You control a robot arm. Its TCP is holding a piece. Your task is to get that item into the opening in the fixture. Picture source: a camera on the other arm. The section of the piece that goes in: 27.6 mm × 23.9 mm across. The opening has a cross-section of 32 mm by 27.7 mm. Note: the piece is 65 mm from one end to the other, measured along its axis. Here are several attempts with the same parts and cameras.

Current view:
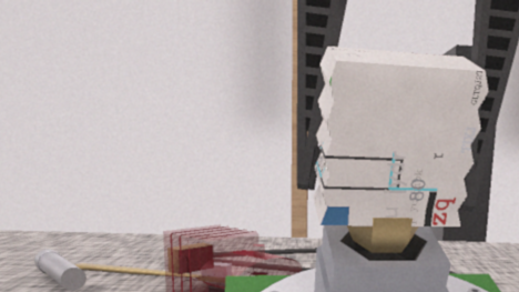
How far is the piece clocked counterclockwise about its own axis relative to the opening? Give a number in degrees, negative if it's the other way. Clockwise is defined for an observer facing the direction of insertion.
0

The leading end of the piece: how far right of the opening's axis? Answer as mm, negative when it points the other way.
-1

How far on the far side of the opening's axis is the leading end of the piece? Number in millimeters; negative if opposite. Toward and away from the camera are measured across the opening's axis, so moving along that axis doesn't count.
0

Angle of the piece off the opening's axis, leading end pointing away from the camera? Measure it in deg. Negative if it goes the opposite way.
0
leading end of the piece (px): (381, 240)

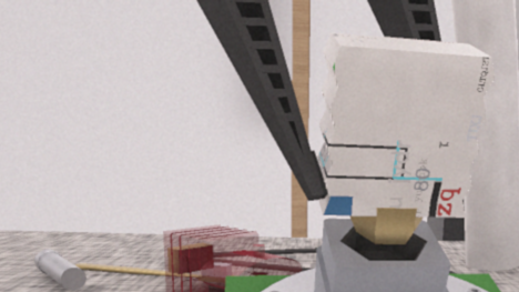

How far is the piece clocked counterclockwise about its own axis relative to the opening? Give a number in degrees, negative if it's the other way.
0

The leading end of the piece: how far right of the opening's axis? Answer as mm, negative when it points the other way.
0

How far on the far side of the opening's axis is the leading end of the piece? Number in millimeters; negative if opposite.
-1

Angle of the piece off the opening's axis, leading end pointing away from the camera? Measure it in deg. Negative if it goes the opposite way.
0
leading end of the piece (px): (385, 231)

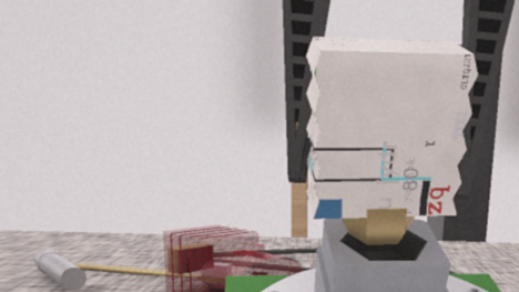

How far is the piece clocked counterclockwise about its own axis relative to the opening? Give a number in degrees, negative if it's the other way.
0

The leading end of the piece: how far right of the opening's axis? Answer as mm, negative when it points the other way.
-3

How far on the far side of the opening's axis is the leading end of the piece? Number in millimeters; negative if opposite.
-1

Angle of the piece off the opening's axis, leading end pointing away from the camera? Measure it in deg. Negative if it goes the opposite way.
1
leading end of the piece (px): (377, 232)

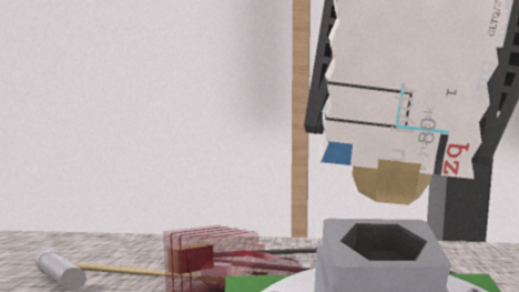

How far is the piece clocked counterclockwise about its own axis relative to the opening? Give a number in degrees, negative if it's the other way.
-6

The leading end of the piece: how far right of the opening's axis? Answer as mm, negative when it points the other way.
-1

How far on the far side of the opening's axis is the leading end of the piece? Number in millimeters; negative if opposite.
-5

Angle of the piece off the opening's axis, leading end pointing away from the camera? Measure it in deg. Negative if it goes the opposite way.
-6
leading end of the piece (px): (388, 195)

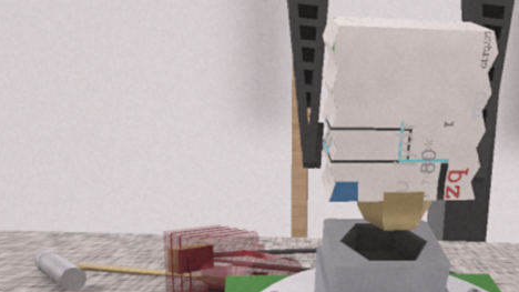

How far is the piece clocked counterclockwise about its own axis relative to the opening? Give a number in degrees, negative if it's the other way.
0

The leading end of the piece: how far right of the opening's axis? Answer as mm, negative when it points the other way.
2

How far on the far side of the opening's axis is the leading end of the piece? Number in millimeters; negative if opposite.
-2

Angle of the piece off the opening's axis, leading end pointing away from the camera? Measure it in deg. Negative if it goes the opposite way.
-1
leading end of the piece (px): (393, 218)

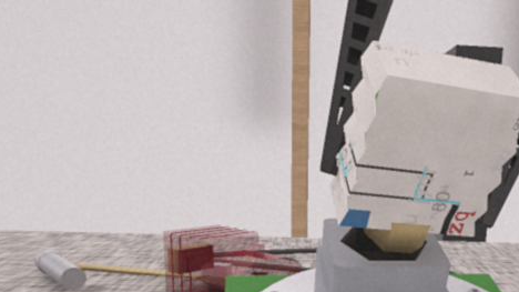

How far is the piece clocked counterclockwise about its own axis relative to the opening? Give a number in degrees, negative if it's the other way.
2

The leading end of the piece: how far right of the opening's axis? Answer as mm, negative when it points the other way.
3

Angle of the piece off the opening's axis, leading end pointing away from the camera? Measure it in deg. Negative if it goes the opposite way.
11
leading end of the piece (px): (392, 235)
